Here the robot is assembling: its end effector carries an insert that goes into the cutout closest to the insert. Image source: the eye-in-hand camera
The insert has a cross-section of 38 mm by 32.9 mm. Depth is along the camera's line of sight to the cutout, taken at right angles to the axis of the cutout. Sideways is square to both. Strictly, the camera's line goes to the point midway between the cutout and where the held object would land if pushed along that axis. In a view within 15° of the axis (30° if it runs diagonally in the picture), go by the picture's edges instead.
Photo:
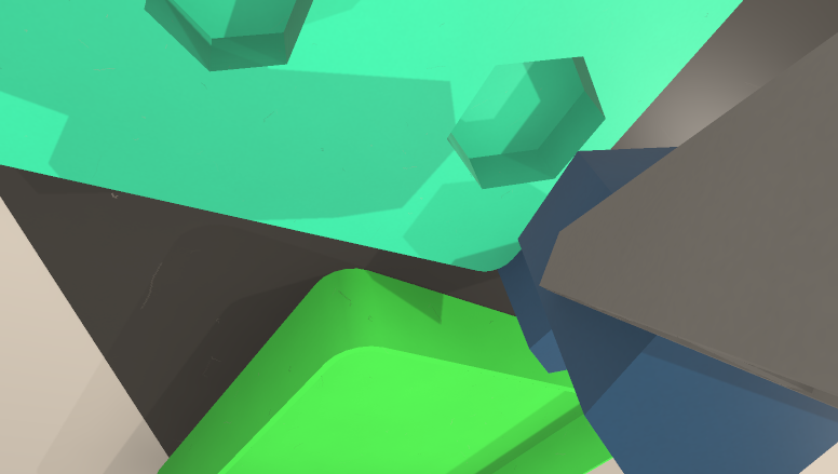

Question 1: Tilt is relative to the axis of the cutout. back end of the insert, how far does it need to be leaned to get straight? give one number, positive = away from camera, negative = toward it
+20.7°
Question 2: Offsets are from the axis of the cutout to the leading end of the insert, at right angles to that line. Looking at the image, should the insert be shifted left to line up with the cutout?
Yes
